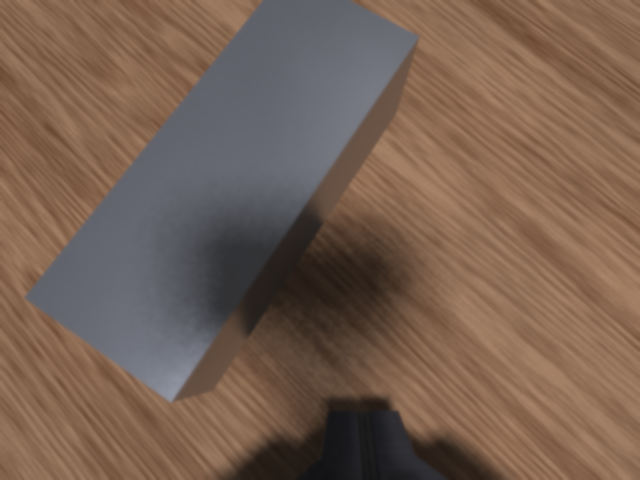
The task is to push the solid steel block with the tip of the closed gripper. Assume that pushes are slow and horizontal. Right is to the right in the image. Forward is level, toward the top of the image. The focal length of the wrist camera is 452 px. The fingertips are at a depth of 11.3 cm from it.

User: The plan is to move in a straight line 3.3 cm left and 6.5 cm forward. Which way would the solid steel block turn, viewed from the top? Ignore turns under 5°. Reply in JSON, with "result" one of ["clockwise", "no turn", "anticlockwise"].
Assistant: {"result": "clockwise"}

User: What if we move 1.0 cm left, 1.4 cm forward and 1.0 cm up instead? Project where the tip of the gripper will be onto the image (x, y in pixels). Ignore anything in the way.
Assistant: (324, 378)

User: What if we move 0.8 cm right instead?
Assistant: (394, 433)
